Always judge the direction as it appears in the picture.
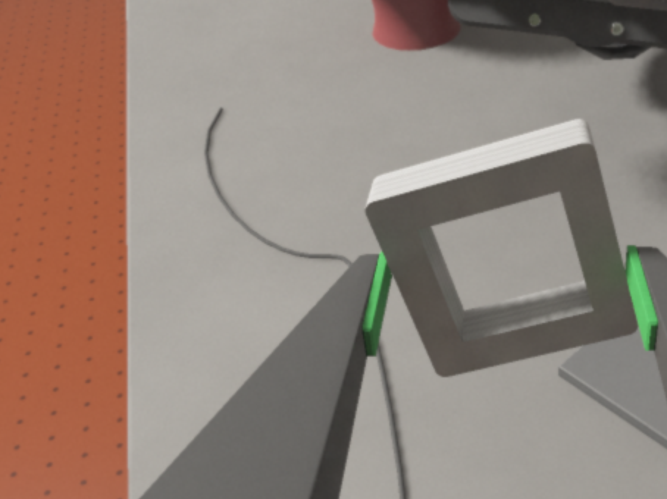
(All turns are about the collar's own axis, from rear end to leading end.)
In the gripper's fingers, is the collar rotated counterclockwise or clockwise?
counterclockwise

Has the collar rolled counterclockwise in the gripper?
yes
